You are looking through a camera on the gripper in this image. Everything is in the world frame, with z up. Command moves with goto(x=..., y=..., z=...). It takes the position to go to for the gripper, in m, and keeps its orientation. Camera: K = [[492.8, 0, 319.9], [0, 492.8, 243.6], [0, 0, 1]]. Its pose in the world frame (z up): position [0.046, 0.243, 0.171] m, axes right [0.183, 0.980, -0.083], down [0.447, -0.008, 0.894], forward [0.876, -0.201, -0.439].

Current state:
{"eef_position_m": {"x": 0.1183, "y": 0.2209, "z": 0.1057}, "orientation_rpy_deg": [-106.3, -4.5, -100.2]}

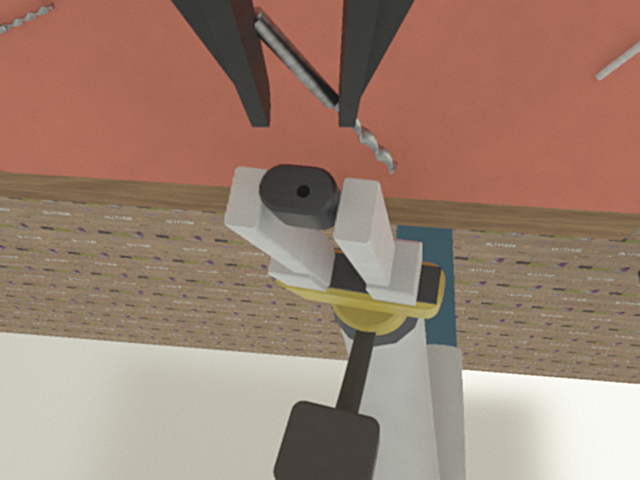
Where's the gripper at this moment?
{"x": 0.1183, "y": 0.2209, "z": 0.1057}

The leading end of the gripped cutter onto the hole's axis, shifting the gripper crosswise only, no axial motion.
goto(x=0.1187, y=0.1959, z=0.1074)
